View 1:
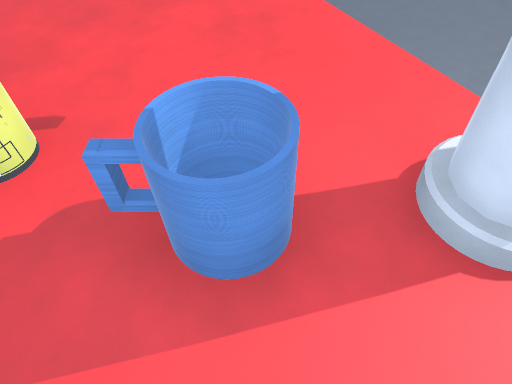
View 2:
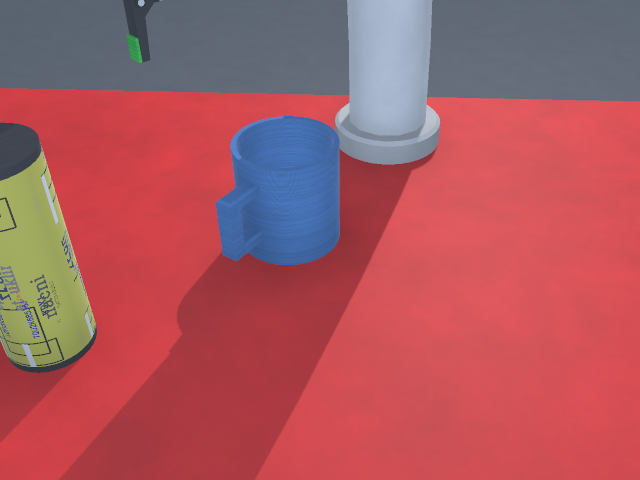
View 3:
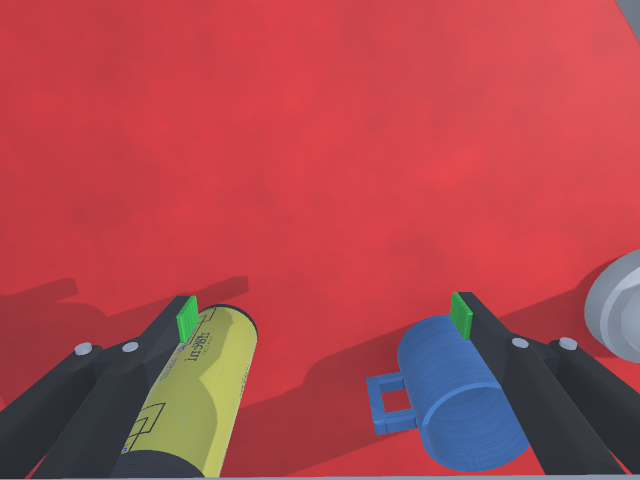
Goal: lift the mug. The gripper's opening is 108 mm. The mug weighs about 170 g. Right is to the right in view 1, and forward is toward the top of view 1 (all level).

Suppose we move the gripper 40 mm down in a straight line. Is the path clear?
Yes.
